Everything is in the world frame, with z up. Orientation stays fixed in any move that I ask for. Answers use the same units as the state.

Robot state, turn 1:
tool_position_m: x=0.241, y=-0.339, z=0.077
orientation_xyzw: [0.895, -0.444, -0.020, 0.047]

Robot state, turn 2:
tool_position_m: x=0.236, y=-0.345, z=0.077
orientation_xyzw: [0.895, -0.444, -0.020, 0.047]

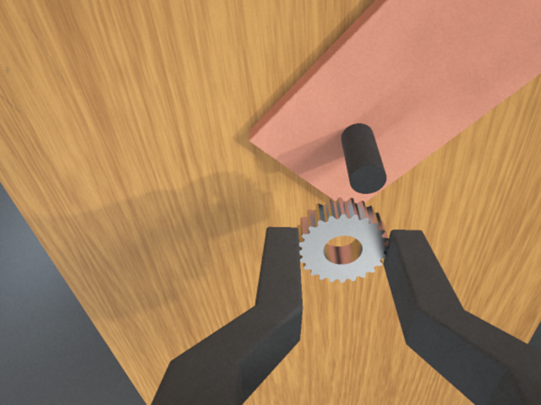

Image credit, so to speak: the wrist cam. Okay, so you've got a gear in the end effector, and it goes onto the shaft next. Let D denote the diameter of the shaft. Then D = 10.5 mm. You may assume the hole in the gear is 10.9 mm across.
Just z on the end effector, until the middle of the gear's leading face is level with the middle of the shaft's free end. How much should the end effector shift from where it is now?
x=0.000, y=0.000, z=-0.008

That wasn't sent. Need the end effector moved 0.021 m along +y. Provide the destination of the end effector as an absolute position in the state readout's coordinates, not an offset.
x=0.236, y=-0.324, z=0.077

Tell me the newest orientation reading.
[0.895, -0.444, -0.020, 0.047]

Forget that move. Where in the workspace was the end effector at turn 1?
x=0.241, y=-0.339, z=0.077
